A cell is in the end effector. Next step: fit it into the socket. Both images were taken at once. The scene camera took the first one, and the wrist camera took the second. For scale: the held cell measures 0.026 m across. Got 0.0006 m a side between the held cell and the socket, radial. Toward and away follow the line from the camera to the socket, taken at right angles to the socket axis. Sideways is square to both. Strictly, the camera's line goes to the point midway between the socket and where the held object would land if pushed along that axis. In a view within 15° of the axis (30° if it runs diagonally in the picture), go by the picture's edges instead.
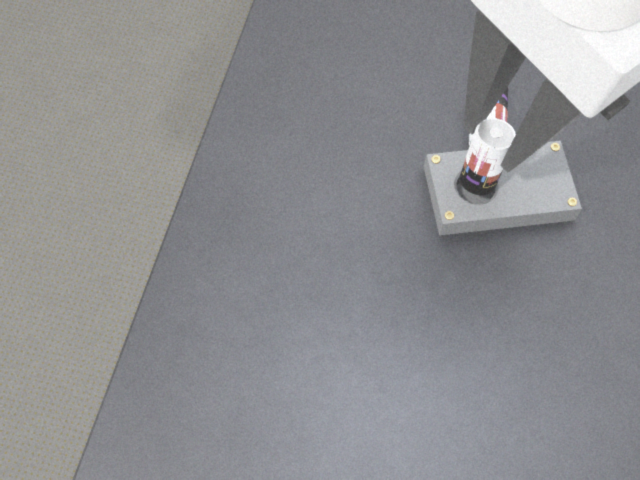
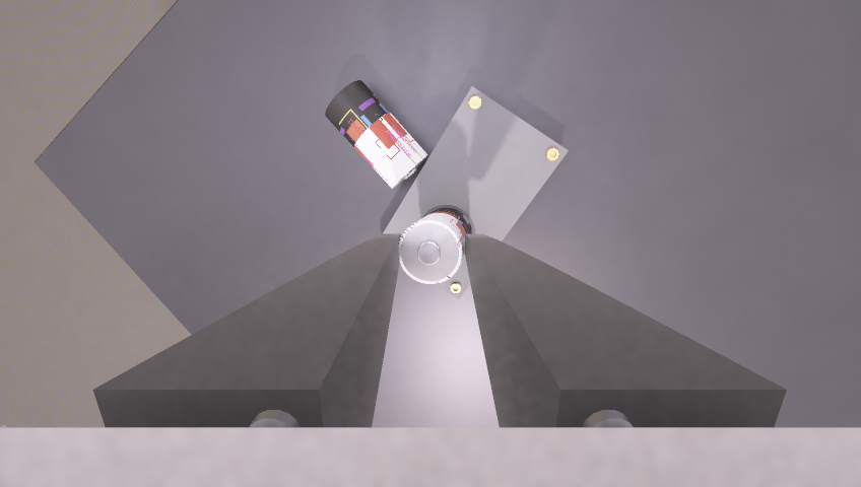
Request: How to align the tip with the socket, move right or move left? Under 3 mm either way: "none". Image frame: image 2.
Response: none

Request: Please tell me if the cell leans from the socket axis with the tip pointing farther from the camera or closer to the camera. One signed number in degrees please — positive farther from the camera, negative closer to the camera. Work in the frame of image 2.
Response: 5

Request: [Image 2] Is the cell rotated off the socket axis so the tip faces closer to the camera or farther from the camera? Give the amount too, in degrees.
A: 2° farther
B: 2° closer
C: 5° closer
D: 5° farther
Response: D

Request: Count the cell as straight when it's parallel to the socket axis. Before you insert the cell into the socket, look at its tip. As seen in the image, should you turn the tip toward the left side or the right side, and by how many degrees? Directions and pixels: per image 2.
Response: The left side, 4 degrees

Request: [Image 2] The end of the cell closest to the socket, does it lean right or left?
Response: It leans right.

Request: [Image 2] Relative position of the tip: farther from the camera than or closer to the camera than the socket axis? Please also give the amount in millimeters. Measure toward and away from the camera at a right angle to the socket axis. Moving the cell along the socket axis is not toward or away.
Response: Closer, 0.8 mm

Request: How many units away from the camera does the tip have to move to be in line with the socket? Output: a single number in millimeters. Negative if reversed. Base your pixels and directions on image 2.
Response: 0.8
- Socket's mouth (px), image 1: (476, 185)
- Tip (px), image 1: (478, 180)
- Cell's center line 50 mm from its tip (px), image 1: (496, 133)
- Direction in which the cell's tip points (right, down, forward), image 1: [-0.09, 0.56, 0.83]
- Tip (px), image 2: (444, 233)
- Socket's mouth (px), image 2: (446, 232)
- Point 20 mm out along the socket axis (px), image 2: (443, 243)
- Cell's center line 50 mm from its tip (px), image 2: (429, 252)
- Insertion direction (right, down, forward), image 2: [0.12, -0.29, 0.95]
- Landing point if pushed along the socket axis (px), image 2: (445, 231)
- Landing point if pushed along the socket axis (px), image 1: (476, 184)

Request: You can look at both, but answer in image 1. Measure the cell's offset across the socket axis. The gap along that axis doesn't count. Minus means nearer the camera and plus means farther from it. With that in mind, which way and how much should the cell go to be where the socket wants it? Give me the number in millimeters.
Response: -1.1 mm
